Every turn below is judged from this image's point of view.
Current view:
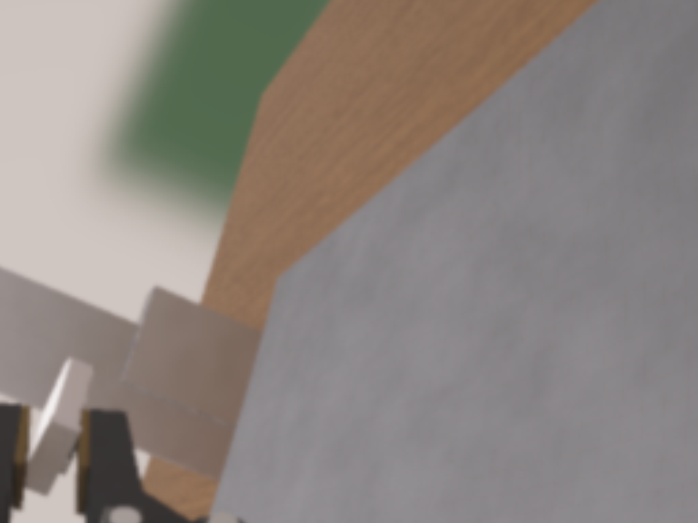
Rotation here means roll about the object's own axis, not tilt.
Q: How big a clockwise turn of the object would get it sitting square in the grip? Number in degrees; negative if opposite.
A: -18
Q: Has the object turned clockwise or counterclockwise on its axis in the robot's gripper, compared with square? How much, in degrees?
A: 18° clockwise
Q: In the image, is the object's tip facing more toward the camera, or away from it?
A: Away
